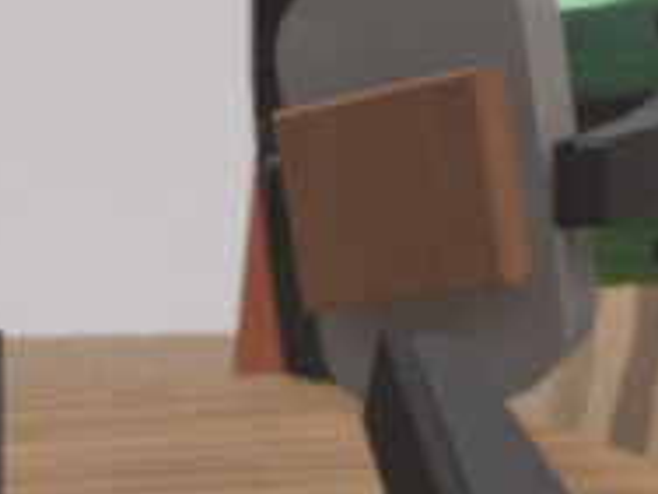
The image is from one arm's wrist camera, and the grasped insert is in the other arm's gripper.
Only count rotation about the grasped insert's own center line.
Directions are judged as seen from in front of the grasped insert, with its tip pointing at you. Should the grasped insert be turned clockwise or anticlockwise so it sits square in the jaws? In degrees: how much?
7.3 deg clockwise
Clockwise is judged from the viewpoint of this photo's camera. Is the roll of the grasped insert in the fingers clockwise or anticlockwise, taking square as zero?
Anticlockwise
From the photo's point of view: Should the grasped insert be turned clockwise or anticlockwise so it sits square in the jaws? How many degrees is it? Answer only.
7.3 deg clockwise
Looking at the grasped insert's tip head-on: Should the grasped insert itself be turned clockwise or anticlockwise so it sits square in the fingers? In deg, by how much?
7.3 deg clockwise
